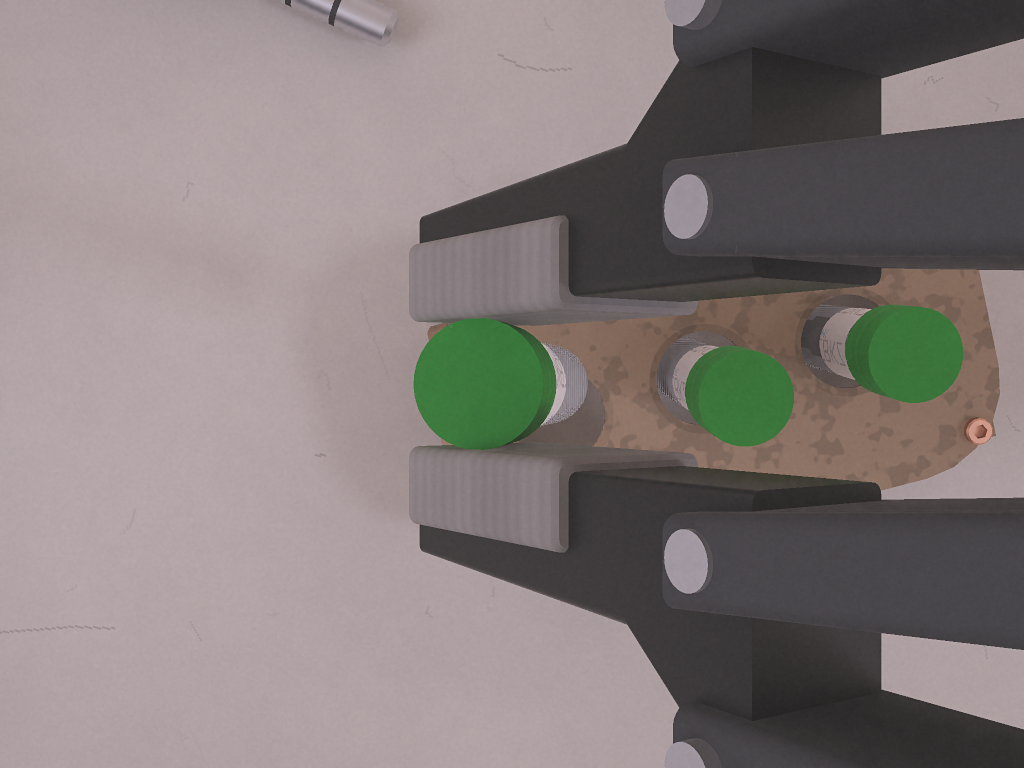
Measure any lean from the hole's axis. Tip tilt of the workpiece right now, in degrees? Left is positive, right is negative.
-13°
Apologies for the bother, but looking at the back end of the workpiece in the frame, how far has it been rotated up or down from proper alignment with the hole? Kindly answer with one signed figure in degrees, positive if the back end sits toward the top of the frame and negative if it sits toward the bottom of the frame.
+6°
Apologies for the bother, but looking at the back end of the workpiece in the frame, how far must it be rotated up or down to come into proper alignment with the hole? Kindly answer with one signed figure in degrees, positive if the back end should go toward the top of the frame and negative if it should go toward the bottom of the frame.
-6°
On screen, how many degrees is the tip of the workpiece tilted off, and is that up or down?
6°, down
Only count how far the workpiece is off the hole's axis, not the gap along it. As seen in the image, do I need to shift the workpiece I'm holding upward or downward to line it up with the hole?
downward
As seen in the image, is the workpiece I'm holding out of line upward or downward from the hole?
upward
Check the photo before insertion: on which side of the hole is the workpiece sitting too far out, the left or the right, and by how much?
The left, 3.0 mm
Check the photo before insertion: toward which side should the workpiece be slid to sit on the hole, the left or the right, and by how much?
The right, 3.0 mm
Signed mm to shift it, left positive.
-3.0 mm
